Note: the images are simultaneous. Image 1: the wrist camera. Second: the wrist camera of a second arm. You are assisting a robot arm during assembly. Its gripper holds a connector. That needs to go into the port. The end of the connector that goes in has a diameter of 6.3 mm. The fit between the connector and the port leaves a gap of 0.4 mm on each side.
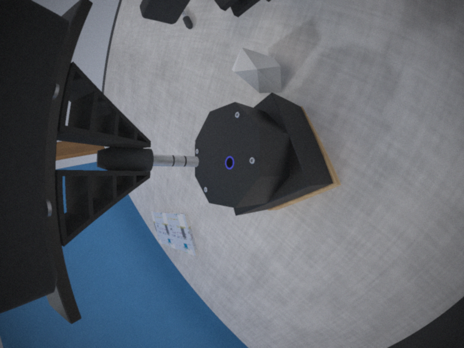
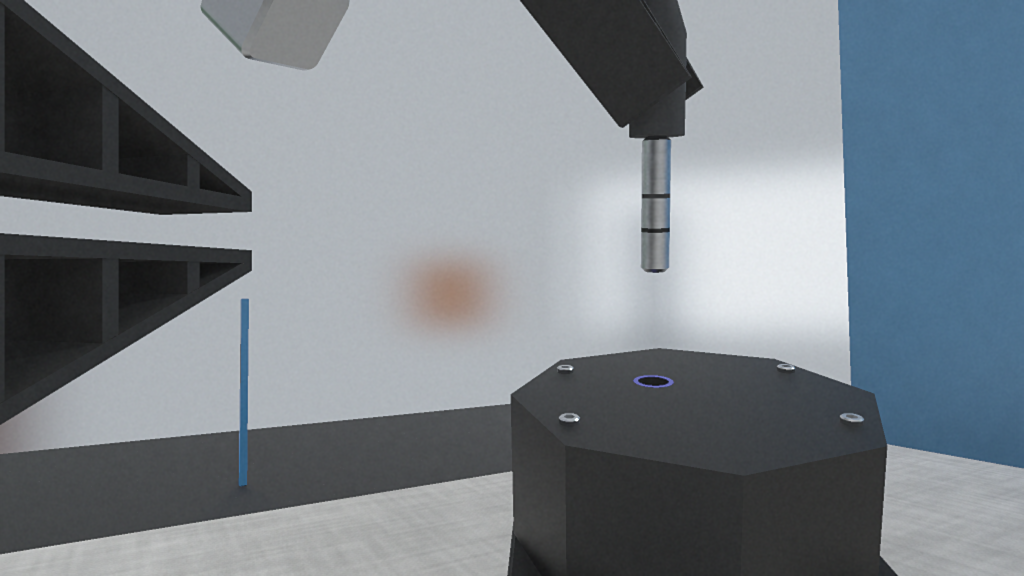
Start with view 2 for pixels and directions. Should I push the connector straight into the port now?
Yes. It's lined up and straight, so push it straight in.
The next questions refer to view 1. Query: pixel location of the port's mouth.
[229, 162]
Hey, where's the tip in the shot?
[197, 161]
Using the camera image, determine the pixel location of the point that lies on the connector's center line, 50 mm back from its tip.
[113, 159]
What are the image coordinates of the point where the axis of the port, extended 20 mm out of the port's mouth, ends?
[205, 161]
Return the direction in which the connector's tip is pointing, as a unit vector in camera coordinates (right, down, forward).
[0.75, 0.00, 0.66]
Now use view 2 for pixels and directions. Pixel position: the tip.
[654, 271]
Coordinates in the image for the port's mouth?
[653, 381]
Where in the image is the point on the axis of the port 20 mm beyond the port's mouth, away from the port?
[654, 296]
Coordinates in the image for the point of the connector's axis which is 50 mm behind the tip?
[657, 41]
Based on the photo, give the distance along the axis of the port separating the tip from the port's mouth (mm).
25.7 mm
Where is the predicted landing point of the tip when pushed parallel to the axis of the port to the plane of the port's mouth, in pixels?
[653, 380]
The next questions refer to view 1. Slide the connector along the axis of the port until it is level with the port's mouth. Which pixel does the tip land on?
[229, 163]
